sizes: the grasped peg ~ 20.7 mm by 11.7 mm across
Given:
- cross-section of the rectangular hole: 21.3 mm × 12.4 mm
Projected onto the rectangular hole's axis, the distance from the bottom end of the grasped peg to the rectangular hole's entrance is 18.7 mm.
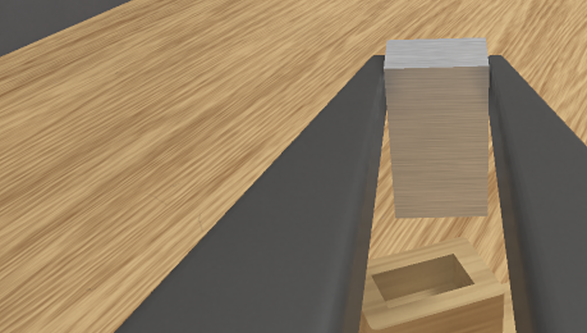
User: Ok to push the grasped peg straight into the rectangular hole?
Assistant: No. Tilt the grasped peg's tail end 7 degrees farther from the camera, pivoting on its tip. Roll it 23 degrees counterclockwise, as seen from its tail end. Move the grasped peg 4.4 mm left and 5.0 mm closer to the camera. Then push it straight in.
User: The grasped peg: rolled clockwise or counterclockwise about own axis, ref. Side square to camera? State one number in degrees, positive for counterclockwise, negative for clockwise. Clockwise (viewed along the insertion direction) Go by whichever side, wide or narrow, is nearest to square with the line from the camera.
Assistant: -1
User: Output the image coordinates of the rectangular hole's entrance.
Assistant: (422, 279)
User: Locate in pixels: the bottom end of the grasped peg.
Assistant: (441, 200)
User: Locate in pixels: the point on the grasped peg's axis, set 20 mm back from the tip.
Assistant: (438, 128)
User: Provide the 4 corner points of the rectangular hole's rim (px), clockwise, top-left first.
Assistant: (371, 275), (453, 253), (475, 284), (388, 308)
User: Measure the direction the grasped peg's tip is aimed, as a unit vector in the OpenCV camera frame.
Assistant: [0.03, 0.85, 0.53]
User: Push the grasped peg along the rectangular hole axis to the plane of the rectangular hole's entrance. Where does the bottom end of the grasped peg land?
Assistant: (441, 265)
